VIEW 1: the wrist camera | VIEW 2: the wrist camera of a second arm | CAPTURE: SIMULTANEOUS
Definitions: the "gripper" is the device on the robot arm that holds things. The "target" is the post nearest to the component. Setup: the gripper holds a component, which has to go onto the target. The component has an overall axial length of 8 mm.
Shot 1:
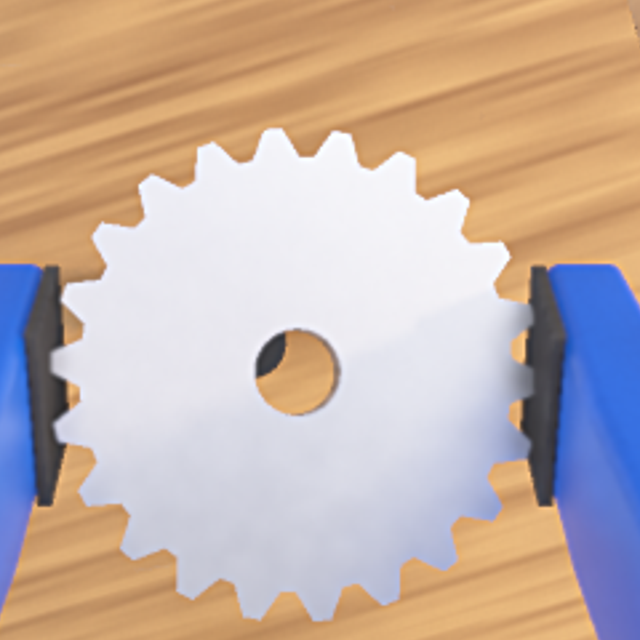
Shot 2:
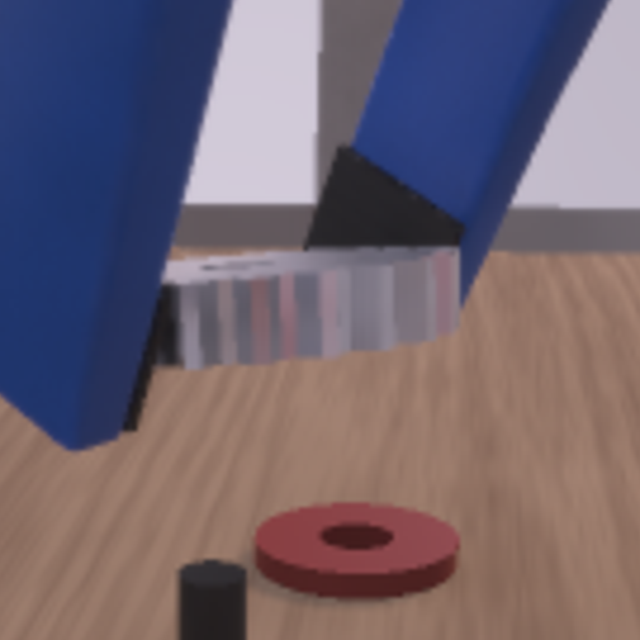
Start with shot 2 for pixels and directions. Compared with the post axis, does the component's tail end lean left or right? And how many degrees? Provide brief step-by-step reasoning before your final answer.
Leading end at (240, 341)
10 mm back along its center line: (235, 245)
If it were straight, that would be at (241, 246)
The difference has a component of 5.8 px left
At about 9.2 px/mm, that's 5.8 / 9.2 = 0.6 mm
Its tail end leans asin(0.6 / 10) = 3° that way, so its leading end points right
Answer: left, 3°

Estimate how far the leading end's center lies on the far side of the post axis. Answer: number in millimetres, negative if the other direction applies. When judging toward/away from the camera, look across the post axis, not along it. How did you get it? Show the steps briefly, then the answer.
Leading end at (240, 341), post at (211, 572)
Gap along the axis ≈ 25.7 mm
Pushed straight on, it lands at (239, 561)
Its miss has a component of 11.3 px farther from the camera
Scale that way ≈ 3.04 px/mm
Offset = 11.3 / 3.04 = 3.7 mm
Answer: 3.7

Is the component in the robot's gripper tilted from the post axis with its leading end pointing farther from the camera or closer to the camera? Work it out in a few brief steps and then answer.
If it were straight, the component would be seen about 77° from end-on
It's seen about 85° from end-on
Its tail end leans 85 - 77 = 8° farther from the camera, so its leading end points closer to the camera
Answer: closer
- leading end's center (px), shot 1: (292, 372)
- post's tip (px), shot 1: (251, 343)
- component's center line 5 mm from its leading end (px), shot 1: (295, 372)
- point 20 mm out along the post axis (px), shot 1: (246, 365)
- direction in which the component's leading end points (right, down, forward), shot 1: [-0.06, 0.09, 0.99]
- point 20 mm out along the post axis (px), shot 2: (211, 402)
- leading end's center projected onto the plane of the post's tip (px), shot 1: (292, 343)

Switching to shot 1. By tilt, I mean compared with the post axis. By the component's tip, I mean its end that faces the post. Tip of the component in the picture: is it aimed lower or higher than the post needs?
lower

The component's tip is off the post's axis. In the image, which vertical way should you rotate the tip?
Up
